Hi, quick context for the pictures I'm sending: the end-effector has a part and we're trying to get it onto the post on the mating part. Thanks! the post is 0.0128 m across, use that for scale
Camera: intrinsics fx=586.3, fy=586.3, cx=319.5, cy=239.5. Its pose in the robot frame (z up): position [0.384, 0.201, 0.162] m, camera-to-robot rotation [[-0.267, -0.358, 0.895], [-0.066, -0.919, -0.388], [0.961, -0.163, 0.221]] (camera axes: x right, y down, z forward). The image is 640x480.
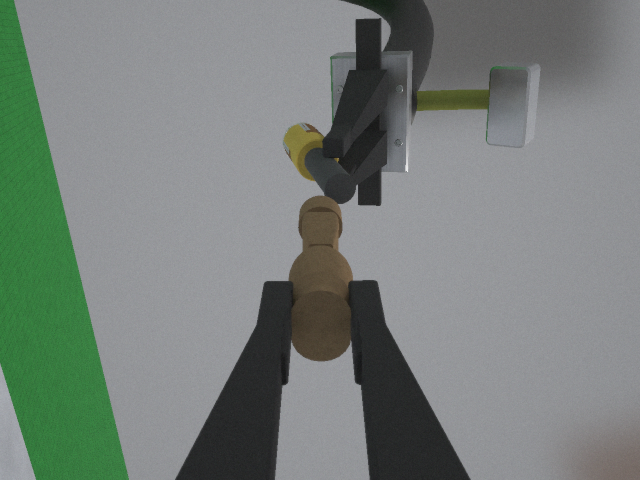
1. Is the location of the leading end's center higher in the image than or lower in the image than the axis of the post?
Lower
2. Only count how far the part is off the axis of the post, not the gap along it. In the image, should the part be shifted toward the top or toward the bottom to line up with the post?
Toward the top
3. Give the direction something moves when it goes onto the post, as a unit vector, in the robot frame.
[1.00, 0.00, 0.06]
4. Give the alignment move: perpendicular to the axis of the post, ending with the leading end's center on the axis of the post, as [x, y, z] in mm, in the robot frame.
[-0.6, 8.9, 9.6]
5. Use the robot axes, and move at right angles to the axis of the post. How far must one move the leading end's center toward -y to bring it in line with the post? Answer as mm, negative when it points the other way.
-8.9
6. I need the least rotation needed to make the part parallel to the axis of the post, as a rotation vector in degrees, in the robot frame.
[0, 12, -1]
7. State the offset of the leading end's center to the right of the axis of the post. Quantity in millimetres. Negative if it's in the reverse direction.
-9.0
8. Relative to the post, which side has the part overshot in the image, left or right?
Left
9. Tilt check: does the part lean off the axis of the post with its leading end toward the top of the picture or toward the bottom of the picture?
Up
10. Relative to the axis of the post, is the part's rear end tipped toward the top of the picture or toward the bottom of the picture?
Down
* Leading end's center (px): (320, 215)
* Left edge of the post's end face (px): (325, 189)
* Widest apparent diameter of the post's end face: 32 px
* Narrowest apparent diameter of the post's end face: 29 px
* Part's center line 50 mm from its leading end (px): (320, 271)
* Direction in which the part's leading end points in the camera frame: [0.00, -0.41, 0.91]
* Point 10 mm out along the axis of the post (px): (346, 196)
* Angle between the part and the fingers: 0.0°
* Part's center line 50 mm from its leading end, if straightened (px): (352, 266)
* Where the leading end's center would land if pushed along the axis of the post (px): (318, 212)
